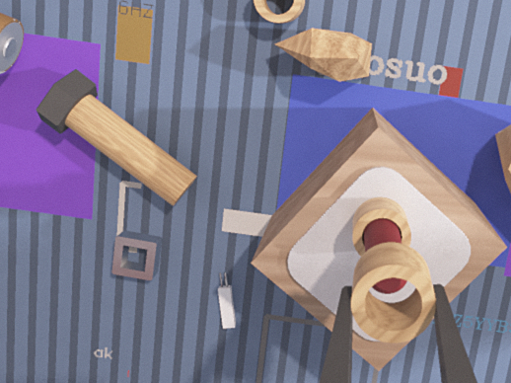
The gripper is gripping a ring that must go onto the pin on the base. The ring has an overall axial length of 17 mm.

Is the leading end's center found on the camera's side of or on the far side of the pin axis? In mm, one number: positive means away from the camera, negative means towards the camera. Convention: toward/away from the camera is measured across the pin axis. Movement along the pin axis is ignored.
-5.1

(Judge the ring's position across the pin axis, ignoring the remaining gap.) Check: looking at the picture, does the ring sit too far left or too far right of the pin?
Too far right

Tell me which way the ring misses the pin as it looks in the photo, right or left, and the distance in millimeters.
Right, 0.9 millimeters
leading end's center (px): [391, 278]
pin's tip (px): [388, 276]
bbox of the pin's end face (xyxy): [373, 262, 402, 290]
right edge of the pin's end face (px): [402, 274]
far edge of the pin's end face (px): [390, 290]
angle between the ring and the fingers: 20°
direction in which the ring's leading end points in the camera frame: [0.04, -0.25, 0.97]
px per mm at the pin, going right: 3.3
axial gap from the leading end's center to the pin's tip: 14.3 mm
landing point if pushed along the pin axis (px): [388, 260]
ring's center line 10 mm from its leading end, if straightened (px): [393, 292]
